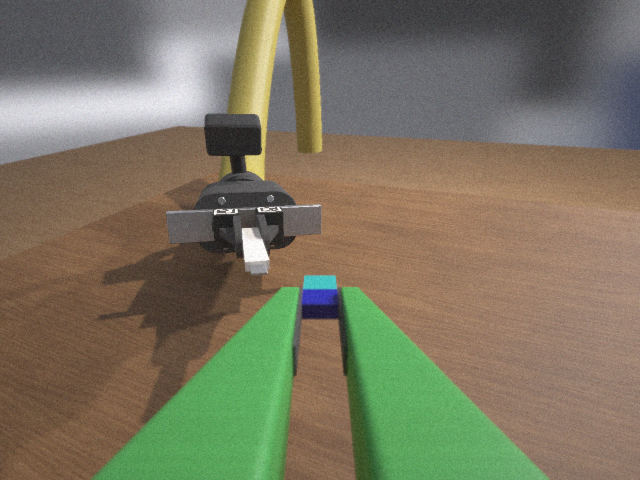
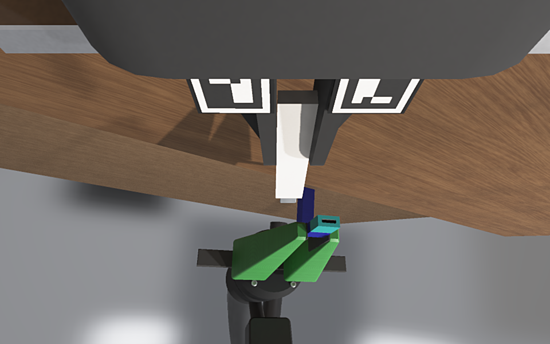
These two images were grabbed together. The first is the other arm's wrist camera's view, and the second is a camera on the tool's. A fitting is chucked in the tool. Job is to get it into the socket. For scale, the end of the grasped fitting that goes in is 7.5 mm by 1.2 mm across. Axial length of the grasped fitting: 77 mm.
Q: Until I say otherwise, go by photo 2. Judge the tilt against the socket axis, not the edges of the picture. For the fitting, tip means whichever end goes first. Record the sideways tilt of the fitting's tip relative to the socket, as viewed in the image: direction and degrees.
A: Right, 14°
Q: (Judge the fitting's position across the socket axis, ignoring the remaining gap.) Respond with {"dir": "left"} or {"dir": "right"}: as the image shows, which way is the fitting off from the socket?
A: {"dir": "left"}
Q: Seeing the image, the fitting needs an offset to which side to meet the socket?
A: The right
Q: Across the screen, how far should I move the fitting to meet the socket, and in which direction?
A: 26.9 mm to the right
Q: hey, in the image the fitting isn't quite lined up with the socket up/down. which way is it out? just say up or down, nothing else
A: up
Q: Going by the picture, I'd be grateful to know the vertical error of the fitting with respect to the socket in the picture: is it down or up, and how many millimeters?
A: Up, 3.3 mm
